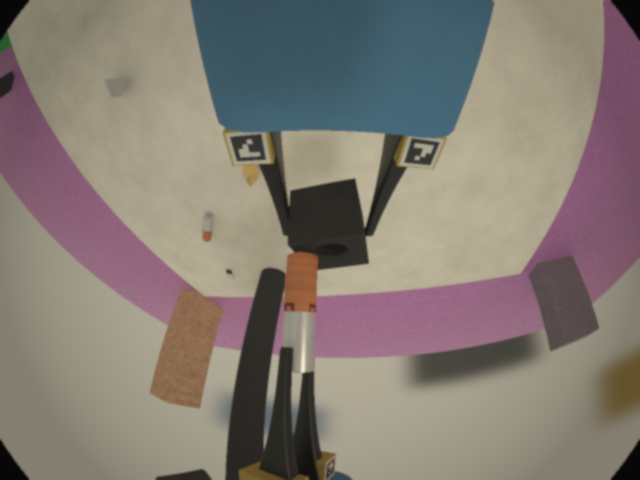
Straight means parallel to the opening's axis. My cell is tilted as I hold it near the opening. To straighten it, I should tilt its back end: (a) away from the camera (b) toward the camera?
b
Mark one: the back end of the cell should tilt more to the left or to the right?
right
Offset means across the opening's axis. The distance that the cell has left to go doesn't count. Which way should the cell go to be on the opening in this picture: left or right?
right
